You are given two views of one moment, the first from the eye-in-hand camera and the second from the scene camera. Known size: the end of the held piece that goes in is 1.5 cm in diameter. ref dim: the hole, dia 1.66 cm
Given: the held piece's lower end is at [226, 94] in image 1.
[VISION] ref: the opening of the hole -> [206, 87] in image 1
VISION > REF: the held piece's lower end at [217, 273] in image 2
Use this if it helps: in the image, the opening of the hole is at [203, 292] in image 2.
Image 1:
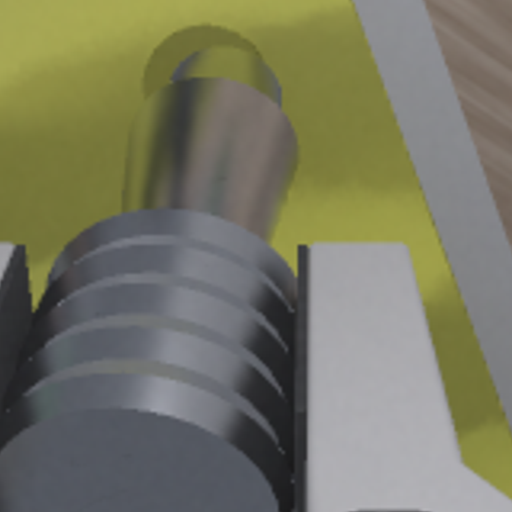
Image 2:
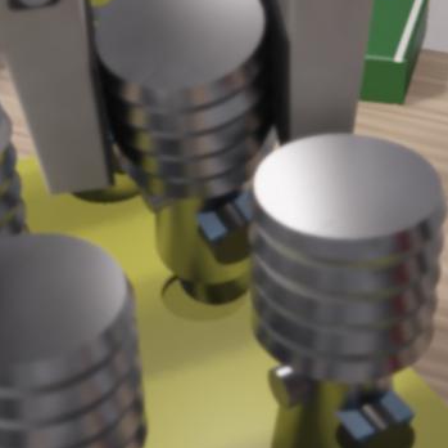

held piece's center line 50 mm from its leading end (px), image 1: [164, 368]
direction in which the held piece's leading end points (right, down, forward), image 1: [0.05, -0.52, 0.85]
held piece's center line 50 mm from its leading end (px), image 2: [190, 102]
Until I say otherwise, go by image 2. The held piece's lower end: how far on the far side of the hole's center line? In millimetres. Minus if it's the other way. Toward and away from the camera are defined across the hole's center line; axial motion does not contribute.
0.4
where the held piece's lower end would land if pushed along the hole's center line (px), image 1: [226, 86]
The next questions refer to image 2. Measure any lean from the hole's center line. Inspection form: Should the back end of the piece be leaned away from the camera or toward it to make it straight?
The back end should be leaned 18° away from the camera.
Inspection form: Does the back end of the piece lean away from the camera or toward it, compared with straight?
The back end leans 18° toward the camera.
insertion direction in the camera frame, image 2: [0.08, 0.81, 0.58]
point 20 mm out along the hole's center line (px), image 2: [199, 209]
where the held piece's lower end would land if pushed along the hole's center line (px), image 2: [217, 290]
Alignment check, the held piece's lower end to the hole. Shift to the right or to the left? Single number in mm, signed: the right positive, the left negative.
-2.7
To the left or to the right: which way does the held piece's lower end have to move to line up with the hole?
left
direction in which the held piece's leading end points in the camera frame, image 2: [0.15, 0.59, 0.80]
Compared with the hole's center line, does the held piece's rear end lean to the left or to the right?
left
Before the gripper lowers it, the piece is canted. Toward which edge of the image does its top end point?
Left
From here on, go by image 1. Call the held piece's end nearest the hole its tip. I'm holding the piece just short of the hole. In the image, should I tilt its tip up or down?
Down
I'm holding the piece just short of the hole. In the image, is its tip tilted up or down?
Up
